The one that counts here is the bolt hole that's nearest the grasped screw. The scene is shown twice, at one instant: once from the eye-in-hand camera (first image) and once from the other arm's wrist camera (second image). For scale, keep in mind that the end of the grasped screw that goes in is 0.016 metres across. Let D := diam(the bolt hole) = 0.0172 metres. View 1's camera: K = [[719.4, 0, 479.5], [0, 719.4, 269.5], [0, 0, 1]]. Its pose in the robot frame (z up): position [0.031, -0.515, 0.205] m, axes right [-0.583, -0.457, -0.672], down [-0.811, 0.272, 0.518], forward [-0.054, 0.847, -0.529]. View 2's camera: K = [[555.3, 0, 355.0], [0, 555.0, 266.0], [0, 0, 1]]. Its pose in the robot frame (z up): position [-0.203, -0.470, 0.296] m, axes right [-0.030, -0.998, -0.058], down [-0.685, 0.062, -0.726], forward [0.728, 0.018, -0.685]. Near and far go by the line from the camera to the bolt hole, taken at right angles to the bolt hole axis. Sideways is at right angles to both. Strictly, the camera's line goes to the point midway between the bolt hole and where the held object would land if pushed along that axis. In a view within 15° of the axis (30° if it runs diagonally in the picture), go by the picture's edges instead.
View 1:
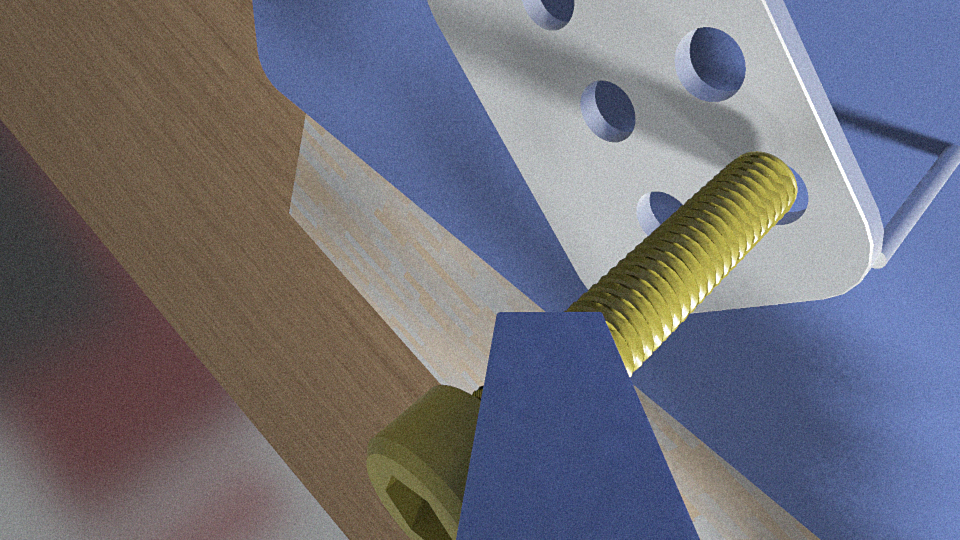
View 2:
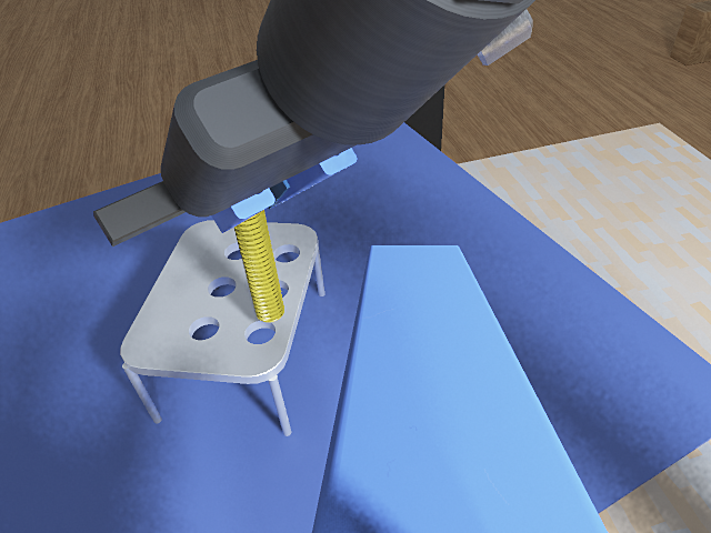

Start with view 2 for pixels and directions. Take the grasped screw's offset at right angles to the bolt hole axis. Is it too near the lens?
No

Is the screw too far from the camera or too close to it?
Too far from the camera, by 3.0 mm.

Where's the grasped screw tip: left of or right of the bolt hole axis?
right

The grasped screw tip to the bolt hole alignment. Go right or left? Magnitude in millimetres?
left, 8.2 mm

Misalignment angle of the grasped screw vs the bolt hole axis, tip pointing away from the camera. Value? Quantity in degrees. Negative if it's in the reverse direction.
0
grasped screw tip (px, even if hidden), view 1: (762, 183)
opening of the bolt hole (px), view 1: (770, 192)
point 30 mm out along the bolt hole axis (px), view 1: (705, 259)
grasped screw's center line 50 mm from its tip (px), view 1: (632, 309)
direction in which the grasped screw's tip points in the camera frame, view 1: [0.67, -0.51, 0.53]
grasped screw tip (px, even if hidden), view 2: (270, 312)
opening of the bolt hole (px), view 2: (260, 332)
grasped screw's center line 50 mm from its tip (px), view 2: (254, 243)
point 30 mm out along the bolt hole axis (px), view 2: (249, 294)
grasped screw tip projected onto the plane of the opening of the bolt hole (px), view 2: (273, 324)
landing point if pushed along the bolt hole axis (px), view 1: (783, 162)
